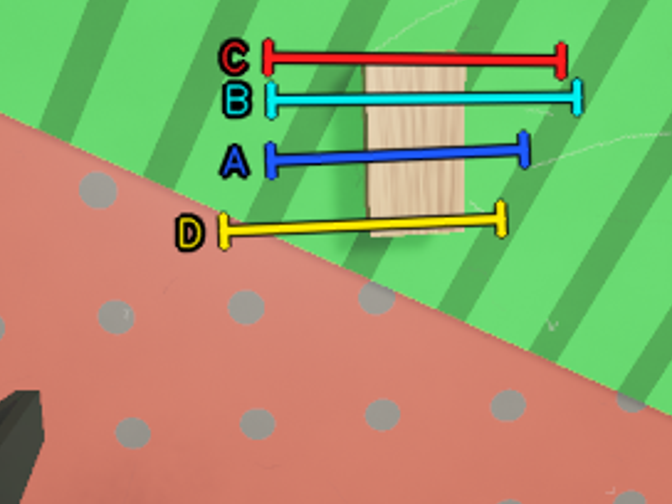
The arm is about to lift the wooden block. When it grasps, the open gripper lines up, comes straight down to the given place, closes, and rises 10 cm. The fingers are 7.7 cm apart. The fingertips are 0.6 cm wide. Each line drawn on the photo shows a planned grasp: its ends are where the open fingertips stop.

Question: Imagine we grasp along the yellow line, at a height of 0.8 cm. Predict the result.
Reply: It slips out as the fingers close.
